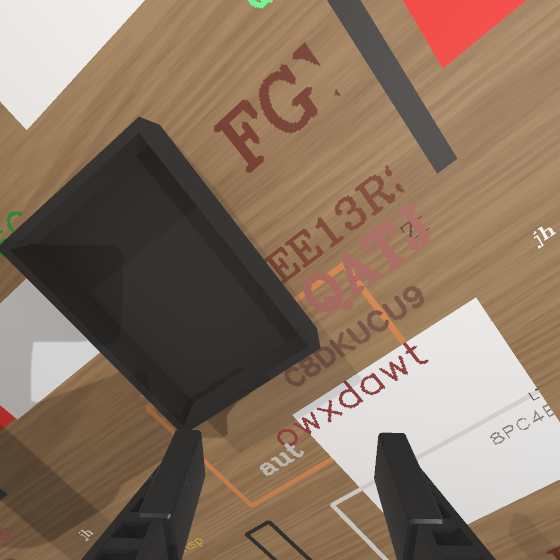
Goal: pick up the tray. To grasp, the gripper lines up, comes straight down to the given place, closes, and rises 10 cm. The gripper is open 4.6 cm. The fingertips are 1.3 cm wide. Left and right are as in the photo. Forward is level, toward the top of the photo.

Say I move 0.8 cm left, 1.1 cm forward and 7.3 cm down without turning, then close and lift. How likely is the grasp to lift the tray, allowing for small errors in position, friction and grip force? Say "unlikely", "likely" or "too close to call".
likely
